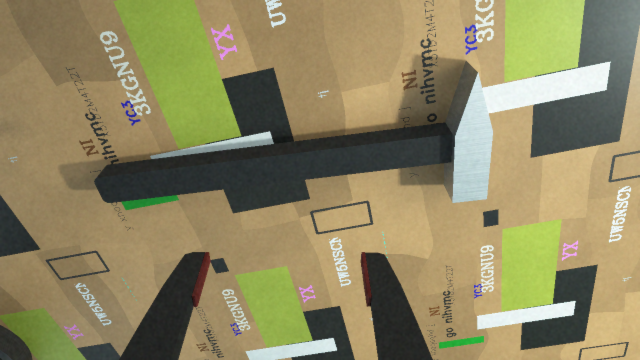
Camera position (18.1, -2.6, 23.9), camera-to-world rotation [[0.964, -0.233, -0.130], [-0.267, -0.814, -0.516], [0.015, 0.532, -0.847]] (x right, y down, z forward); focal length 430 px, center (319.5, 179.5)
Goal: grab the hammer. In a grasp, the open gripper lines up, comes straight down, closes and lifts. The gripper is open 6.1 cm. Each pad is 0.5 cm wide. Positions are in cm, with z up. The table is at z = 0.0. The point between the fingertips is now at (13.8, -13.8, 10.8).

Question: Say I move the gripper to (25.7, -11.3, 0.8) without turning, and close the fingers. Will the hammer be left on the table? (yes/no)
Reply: yes

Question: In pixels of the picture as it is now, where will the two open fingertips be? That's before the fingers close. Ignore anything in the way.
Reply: (435, 48) and (548, 49)

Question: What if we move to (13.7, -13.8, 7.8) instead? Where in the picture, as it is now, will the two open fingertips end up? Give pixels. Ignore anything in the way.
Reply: (220, 213) and (352, 213)

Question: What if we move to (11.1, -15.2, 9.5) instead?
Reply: (171, 273) and (306, 273)
